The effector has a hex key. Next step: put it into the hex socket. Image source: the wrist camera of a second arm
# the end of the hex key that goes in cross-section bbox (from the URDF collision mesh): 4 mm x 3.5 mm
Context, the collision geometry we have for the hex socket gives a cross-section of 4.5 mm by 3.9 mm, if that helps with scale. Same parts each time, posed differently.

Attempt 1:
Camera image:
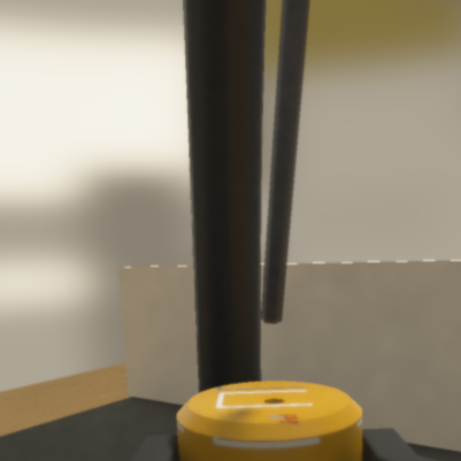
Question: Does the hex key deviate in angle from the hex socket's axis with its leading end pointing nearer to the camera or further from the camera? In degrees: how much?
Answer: 17° further

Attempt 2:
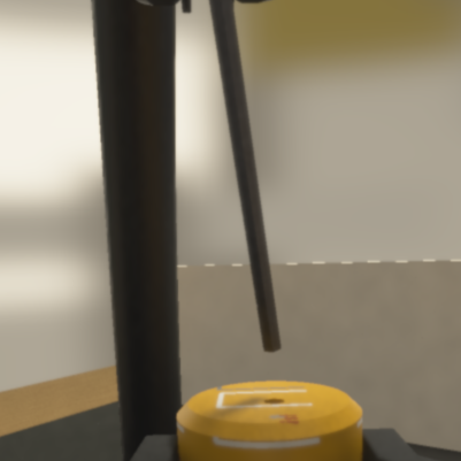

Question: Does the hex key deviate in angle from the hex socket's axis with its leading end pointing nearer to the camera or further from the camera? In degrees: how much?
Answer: 15° further

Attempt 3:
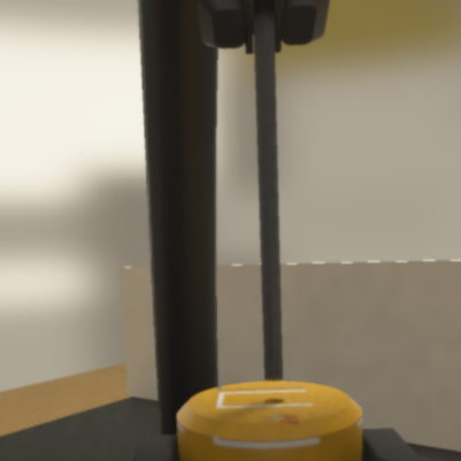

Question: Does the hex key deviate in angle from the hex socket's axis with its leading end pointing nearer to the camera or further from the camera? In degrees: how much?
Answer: 0°
